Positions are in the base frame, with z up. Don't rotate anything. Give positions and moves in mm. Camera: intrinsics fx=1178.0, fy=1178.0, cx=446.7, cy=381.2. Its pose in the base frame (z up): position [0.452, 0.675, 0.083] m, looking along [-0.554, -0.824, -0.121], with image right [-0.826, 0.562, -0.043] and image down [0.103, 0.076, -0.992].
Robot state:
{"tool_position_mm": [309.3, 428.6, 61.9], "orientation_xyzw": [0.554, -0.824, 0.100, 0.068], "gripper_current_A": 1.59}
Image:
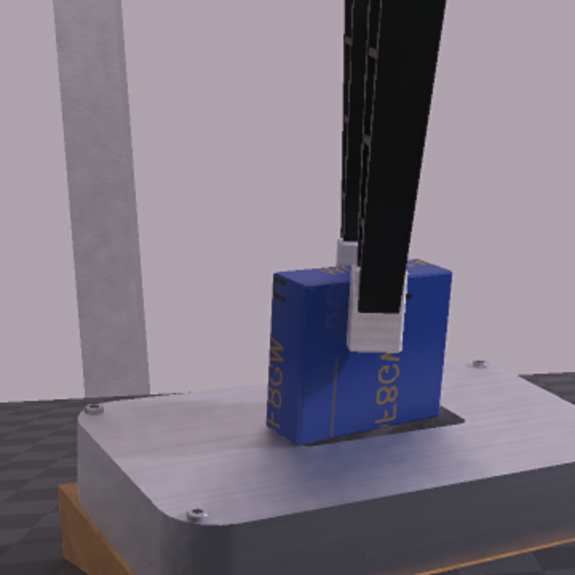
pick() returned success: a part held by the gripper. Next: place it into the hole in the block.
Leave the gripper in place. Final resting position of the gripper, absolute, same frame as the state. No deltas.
[309.3, 428.6, 61.9]
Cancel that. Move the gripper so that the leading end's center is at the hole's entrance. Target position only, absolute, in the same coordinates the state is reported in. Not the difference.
[305.4, 430.0, 61.4]
